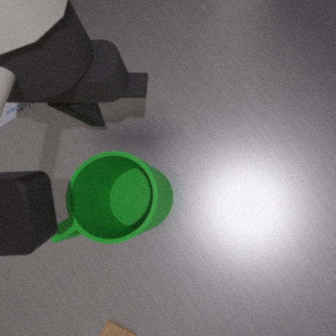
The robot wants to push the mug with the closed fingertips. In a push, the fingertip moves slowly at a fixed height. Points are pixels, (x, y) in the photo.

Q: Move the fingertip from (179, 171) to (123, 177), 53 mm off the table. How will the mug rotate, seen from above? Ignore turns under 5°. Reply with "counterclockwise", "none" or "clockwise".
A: counterclockwise
